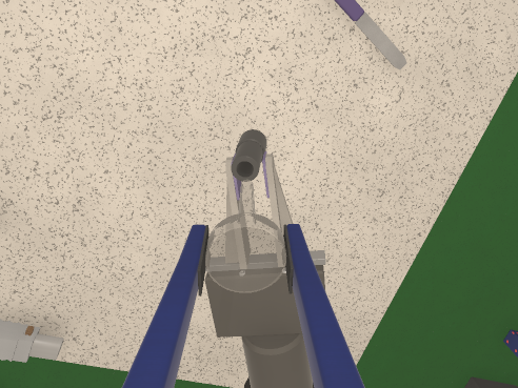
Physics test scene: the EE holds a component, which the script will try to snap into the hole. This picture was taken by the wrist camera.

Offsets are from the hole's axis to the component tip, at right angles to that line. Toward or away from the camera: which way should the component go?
Away from the camera
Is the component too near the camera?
Yes
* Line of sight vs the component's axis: 27.1 deg
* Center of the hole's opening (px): (244, 169)
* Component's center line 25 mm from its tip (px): (246, 205)
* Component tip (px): (247, 184)
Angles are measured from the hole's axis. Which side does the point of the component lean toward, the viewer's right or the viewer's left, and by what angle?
The viewer's left, 6.6°
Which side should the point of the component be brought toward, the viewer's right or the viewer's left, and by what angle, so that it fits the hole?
The viewer's right, 6.6°
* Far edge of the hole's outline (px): (242, 176)
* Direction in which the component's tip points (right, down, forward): [-0.08, -0.34, 0.94]
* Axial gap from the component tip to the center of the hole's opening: 23.8 mm
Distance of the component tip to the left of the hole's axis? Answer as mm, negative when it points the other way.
-4.1
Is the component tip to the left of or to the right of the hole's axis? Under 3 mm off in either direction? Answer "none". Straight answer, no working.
Right
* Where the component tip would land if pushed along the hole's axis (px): (251, 168)
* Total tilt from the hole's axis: 6.7 deg
